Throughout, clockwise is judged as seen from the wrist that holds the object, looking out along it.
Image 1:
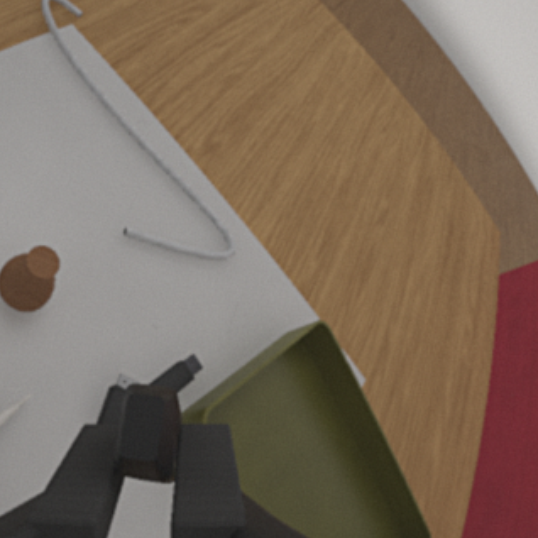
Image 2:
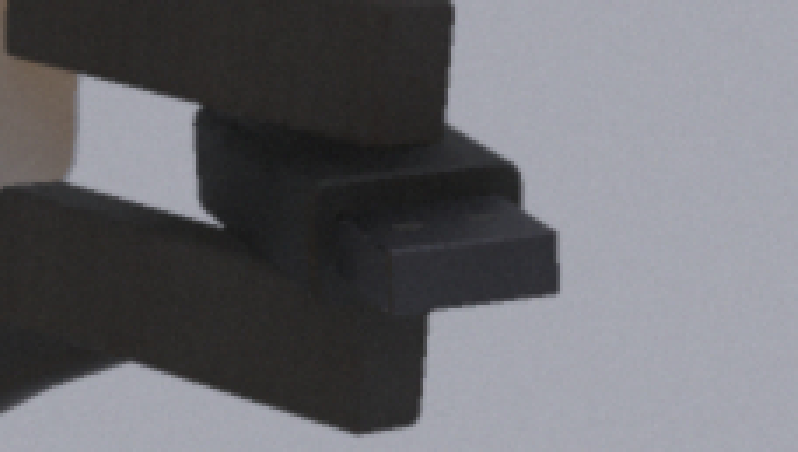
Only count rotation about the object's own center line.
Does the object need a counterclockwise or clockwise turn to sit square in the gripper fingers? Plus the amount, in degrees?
Counterclockwise, 8°

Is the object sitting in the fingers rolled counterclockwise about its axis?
No
